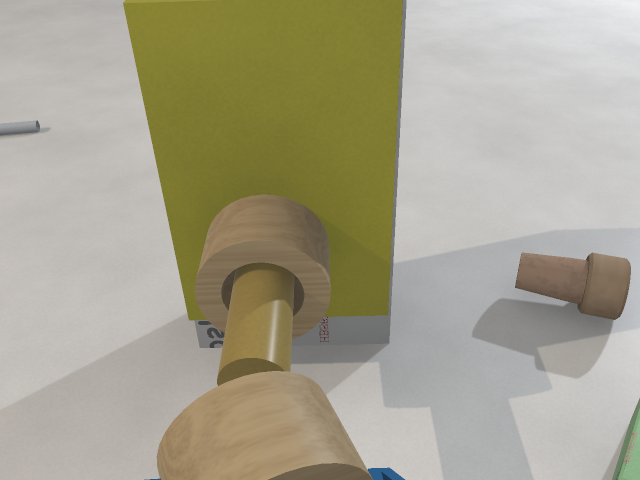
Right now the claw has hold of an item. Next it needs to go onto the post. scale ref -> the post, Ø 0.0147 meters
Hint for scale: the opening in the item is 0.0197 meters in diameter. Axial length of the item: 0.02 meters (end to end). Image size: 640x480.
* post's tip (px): x=253, y=383
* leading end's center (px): x=246, y=436
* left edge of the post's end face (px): x=217, y=380
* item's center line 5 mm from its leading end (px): x=255, y=458
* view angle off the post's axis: 49 degrees
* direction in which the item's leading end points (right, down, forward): [-0.40, -0.54, 0.74]
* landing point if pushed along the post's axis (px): x=253, y=374
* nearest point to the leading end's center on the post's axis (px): x=247, y=444
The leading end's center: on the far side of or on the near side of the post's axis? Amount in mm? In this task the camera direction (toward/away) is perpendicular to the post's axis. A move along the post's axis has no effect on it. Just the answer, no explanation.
3 mm to the near side
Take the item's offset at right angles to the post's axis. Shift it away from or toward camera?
Away
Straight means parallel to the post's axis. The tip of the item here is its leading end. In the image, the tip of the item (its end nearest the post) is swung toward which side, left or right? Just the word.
left
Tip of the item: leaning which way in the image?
Left
